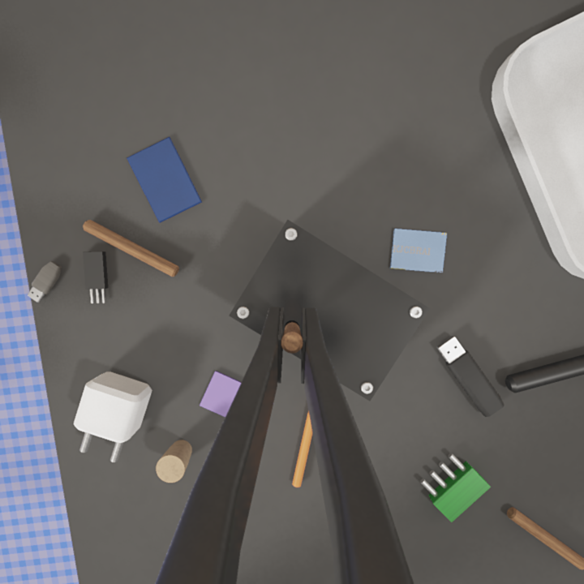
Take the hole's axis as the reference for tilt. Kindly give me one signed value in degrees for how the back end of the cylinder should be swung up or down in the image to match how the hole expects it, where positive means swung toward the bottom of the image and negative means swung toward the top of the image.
+6°
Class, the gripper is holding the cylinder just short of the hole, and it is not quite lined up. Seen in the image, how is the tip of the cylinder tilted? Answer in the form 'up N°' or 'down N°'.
down 6°
